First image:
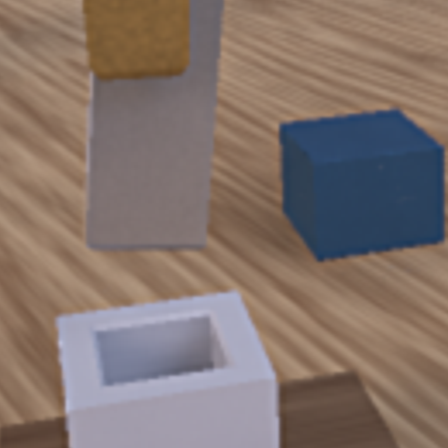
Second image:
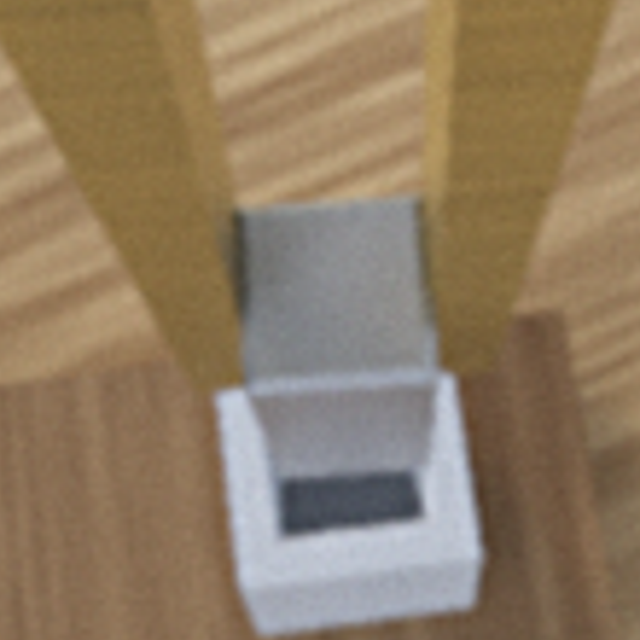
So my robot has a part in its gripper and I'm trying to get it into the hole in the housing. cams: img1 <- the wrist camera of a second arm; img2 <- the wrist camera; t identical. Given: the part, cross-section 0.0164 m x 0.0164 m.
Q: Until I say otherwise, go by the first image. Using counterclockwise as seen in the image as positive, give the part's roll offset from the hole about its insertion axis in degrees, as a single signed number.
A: -3.7

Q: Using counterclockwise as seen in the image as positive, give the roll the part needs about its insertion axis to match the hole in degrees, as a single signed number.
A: 3.7

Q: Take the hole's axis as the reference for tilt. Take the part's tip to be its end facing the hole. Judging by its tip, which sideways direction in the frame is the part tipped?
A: Left

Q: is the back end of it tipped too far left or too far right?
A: right

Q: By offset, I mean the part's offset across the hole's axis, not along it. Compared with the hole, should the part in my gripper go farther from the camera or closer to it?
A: It should go closer to the camera.

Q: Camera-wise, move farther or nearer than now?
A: Nearer

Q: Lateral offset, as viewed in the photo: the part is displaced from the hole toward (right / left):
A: Left

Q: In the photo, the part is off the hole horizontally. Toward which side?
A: The left side
